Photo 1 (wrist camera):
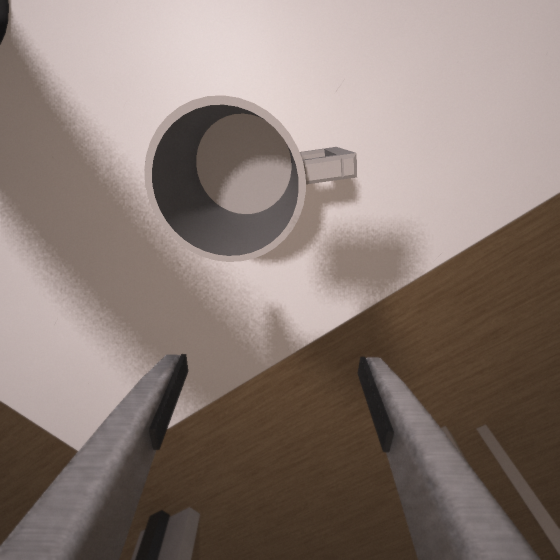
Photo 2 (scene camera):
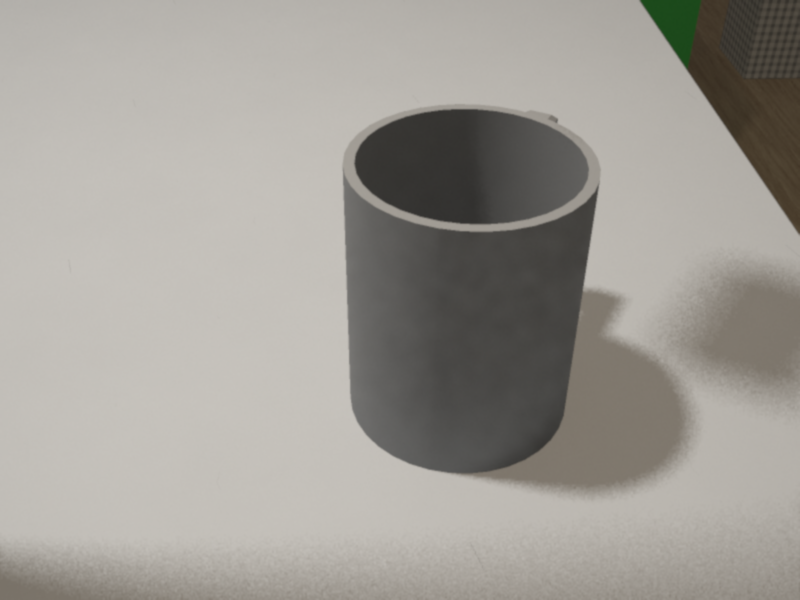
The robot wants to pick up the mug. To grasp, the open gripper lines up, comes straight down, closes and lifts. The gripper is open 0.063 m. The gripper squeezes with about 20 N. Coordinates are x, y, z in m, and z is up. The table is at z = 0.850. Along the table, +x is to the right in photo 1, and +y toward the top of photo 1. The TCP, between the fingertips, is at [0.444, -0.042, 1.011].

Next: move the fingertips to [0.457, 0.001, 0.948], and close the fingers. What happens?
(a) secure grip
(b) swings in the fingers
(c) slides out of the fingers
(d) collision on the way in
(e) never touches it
e

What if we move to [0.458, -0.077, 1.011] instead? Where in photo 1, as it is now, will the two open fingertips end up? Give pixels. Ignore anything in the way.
[233, 428] and [384, 429]

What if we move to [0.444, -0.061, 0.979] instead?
[209, 348] and [339, 350]
